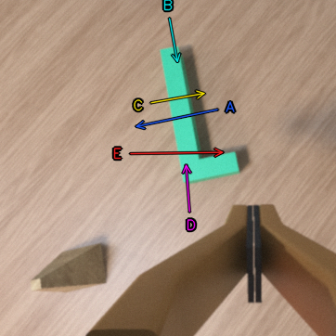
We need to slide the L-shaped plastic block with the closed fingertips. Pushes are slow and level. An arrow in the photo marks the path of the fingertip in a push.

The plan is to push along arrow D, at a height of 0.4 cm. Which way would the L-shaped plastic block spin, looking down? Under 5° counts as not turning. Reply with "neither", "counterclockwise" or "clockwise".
neither
